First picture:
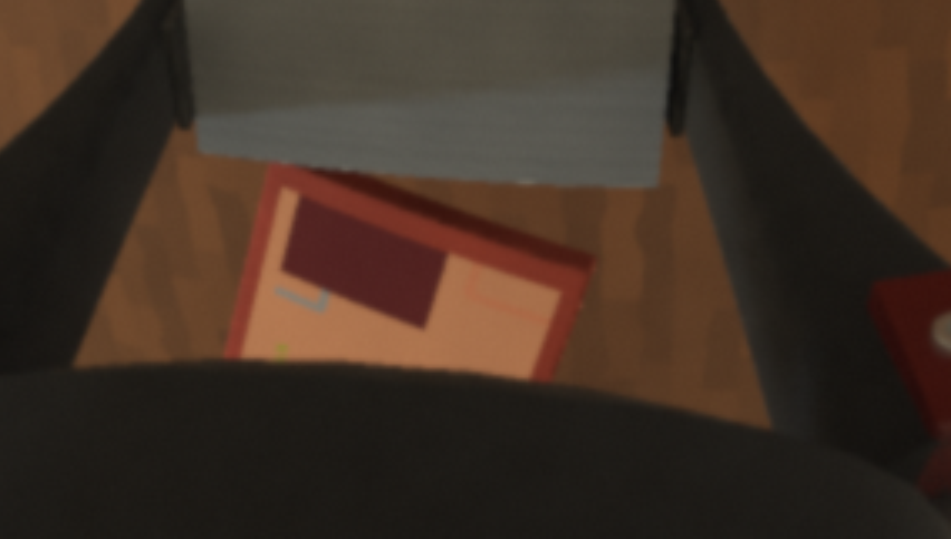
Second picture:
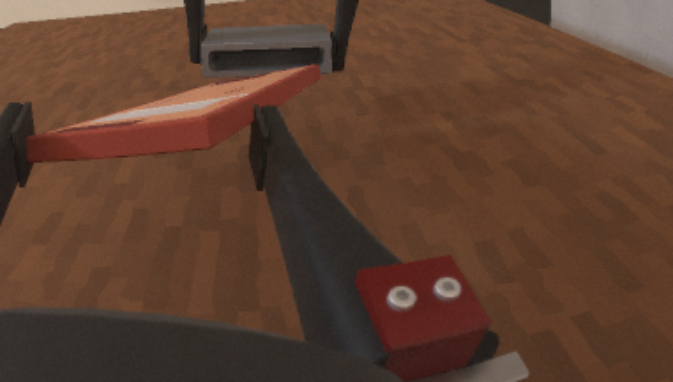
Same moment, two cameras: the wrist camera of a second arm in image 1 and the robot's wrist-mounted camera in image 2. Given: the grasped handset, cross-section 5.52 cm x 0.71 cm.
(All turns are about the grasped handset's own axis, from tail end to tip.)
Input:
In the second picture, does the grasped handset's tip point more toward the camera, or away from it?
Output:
Away
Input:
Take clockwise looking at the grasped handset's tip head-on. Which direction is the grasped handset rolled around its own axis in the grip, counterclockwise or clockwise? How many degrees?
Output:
12 degrees clockwise
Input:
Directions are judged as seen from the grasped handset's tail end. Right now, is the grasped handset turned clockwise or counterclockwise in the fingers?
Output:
Counterclockwise
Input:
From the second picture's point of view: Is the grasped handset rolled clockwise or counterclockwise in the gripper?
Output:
Counterclockwise
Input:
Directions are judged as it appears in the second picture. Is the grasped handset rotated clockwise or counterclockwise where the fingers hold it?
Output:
Counterclockwise
